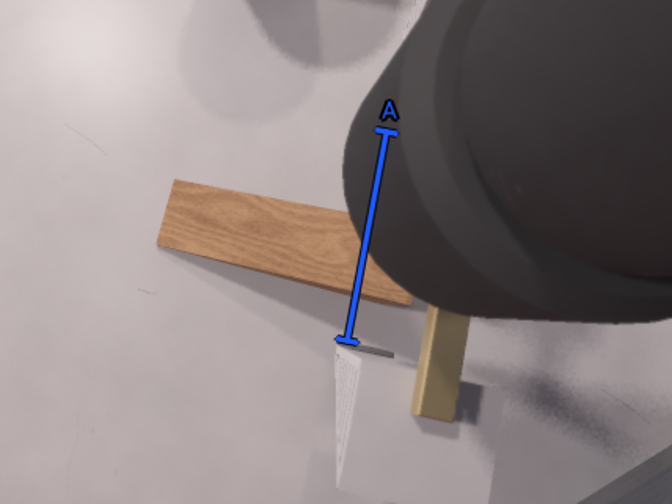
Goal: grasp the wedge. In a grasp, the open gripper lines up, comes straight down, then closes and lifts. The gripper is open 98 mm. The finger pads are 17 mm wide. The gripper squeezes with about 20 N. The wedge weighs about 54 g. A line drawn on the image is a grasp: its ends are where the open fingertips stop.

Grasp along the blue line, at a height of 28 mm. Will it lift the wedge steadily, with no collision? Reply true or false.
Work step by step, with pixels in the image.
Open fingertips: [347, 340] and [386, 131]
Way in: clear.
The fingers overlap it by 10 mm from their tips.
Width at the pads: 34 mm
Once gripped, the pads press on it head-on.
Weight: about 54 g
Center of mass: [314, 247], 21 mm horizontally from the middle of where it's gripped
The pads can hold that.
Answer: true
